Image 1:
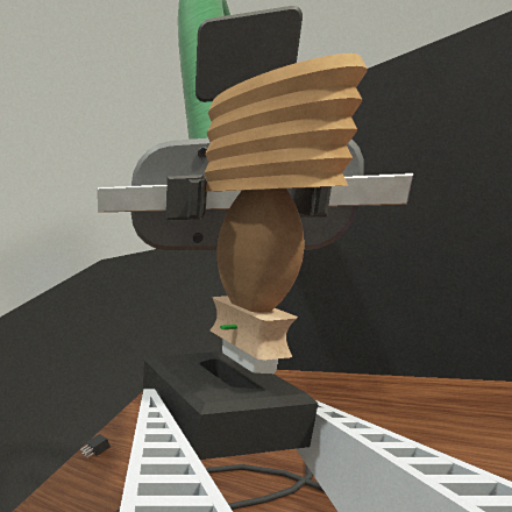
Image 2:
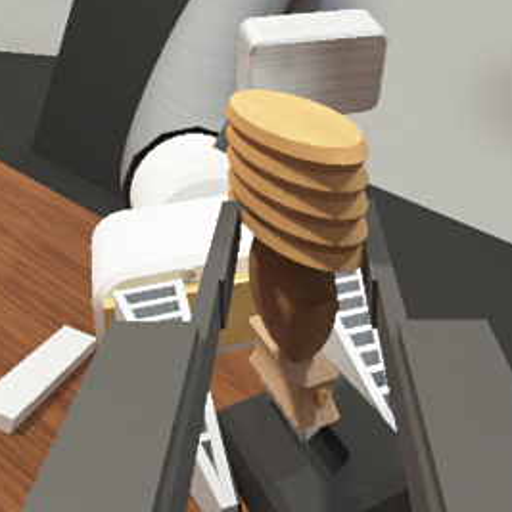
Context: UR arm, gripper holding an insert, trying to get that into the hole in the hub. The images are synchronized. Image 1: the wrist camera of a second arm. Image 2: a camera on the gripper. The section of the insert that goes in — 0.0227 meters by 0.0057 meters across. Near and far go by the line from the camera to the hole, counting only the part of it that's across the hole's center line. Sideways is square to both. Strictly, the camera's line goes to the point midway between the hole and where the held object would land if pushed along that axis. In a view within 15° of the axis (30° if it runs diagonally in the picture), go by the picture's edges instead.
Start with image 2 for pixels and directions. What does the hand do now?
Shift the insert 5.0 mm right and 2.0 mm closer to the camera. Then push it straight in.
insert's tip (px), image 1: (245, 361)
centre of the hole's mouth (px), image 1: (225, 373)
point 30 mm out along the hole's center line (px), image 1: (236, 276)
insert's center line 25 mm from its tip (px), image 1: (253, 278)
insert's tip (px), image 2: (291, 408)
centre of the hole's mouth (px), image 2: (313, 432)
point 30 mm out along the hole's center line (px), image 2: (310, 319)
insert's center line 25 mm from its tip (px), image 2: (291, 313)
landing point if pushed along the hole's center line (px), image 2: (292, 427)
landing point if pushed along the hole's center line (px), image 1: (243, 377)
